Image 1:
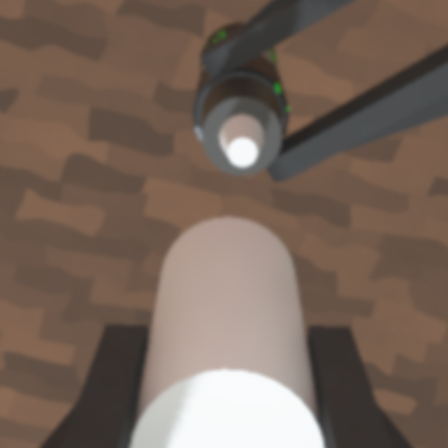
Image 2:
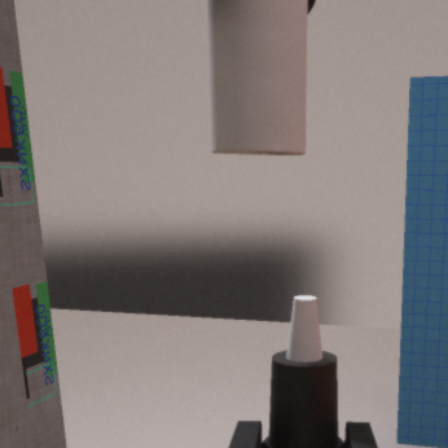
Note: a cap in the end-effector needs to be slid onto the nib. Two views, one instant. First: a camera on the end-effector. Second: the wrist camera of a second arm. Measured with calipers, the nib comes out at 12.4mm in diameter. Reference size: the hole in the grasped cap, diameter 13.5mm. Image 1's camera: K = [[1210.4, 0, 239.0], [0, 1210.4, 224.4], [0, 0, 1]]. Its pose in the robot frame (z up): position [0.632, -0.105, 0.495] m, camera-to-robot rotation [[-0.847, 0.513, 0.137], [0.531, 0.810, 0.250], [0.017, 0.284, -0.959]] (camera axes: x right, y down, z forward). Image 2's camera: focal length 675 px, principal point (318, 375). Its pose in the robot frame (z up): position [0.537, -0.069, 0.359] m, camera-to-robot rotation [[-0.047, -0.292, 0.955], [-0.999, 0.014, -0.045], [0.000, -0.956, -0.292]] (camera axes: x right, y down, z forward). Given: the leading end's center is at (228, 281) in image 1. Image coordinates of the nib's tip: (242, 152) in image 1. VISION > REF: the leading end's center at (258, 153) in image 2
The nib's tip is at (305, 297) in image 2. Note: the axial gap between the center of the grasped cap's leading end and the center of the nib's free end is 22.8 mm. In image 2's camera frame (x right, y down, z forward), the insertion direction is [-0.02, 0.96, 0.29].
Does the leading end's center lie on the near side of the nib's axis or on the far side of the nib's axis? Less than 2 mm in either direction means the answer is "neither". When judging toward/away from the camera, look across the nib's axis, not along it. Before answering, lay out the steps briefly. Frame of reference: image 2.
Image 2: leading end at (258, 153), nib at (305, 297)
Image 1: leading end at (228, 281), nib at (242, 152)
Let g be the gap along the axis, d the offset away from image 2's camera, and s the offset to the right in image 2
s ≈ -7.7 mm
In image 2 it looks 23.6 mm out along the axis: 0.98 g + 0.18 d + 0.01 s = 23.6
In image 1 it looks -2.3 mm across the axis (right is positive): -0.87 d - 0.5 s = -2.3
Solving: g = 22.9 mm, d = 7.1 mm
=> far side

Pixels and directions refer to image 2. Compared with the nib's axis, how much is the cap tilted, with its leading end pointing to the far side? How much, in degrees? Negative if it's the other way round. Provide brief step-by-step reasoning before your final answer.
Leading end at (258, 153)
20 mm back along its center line: (257, 20)
If it were straight, that would be at (257, 20)
The difference has a component of 0.0 px to the near side
At about 1.36 px/mm, that's 0.0 / 1.36 = 0.0 mm
Its rear end leans asin(0.0 / 20) = 0° that way
=> 0

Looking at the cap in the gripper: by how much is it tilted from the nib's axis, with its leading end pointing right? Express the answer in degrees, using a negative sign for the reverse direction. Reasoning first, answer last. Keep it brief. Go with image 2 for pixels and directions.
Leading end at (258, 153)
20 mm back along its center line: (257, 20)
If it were straight, that would be at (257, 20)
The difference has a component of 0.0 px right
At about 6.37 px/mm, that's 0.0 / 6.37 = 0.0 mm
Its rear end leans asin(0.0 / 20) = 0° that way
=> 0
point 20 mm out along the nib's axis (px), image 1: (244, 189)
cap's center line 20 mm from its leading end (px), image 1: (227, 343)
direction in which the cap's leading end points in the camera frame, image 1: [-0.01, -0.27, 0.96]
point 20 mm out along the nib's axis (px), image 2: (306, 172)
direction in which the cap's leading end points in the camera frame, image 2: [-0.02, 0.96, 0.29]
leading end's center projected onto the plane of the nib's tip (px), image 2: (260, 290)
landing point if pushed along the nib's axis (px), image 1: (228, 227)

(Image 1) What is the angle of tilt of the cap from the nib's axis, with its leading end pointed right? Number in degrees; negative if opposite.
0
